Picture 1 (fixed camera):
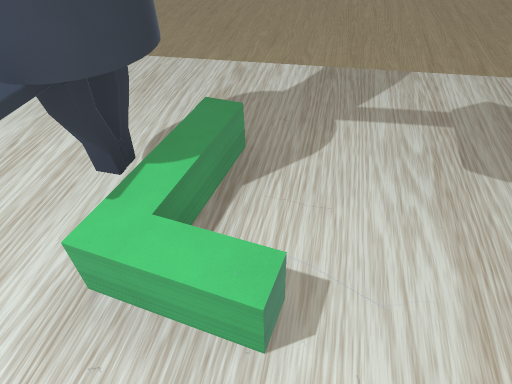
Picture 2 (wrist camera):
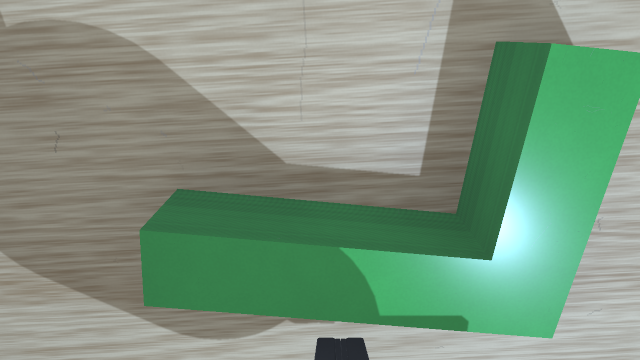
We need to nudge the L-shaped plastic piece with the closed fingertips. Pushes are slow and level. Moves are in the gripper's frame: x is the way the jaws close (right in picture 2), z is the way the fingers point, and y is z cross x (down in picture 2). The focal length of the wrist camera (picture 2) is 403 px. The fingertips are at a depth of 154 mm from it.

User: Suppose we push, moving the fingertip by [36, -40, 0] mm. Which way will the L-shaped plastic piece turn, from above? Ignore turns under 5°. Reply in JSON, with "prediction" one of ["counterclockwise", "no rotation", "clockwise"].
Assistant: {"prediction": "counterclockwise"}
